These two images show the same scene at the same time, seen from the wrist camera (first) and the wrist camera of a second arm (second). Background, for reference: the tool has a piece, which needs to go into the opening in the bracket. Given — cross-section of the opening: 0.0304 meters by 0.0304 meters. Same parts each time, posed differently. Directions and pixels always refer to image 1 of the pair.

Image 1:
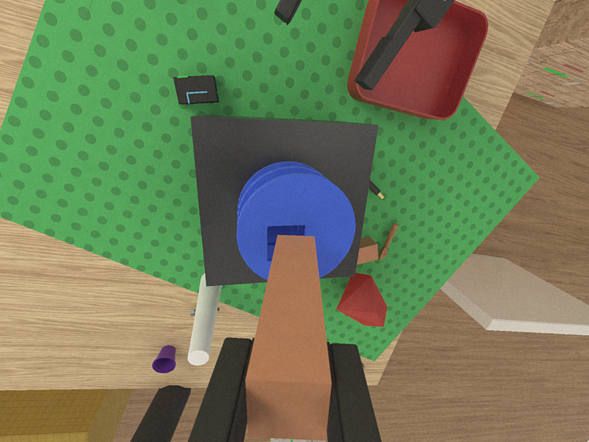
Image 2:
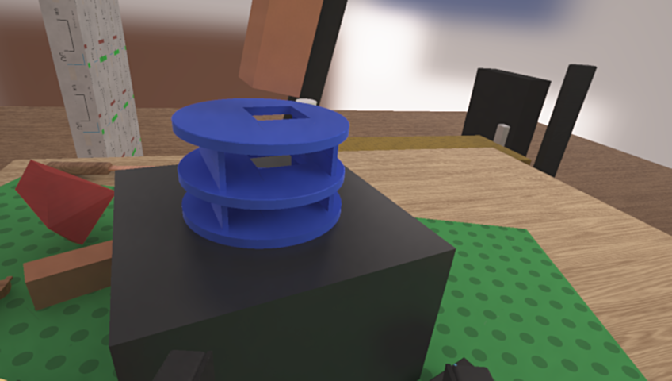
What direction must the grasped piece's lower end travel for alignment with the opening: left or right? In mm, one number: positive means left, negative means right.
4.1
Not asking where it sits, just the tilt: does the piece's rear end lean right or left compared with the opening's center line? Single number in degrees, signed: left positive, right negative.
11
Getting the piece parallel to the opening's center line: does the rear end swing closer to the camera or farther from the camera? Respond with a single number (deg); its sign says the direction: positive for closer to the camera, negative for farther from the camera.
-6
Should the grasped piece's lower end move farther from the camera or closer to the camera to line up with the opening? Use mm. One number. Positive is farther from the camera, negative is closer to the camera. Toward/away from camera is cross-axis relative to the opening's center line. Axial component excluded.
-1.7
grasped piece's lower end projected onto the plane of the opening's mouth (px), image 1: (292, 243)
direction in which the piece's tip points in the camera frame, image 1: [0.03, -0.34, 0.94]
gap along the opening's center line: 14.4 mm

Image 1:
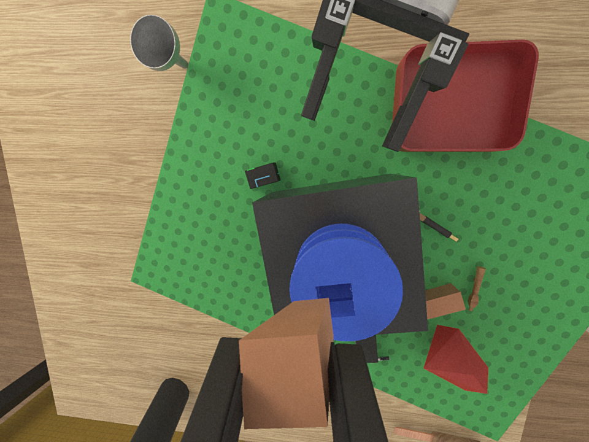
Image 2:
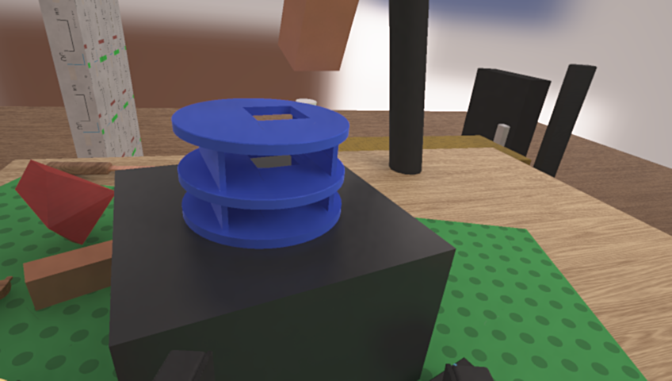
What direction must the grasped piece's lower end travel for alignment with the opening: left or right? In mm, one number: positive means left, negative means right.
-17.4
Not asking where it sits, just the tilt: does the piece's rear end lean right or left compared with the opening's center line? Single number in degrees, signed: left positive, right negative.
3
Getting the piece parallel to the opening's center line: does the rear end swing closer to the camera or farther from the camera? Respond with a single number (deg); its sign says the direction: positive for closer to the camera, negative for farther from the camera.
-22
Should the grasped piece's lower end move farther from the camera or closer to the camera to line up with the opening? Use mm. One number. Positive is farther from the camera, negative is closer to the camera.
2.6
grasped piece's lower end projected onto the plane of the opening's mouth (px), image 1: (314, 297)
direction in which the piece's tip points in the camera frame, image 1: [0.16, 0.18, 0.97]
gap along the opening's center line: 30.9 mm
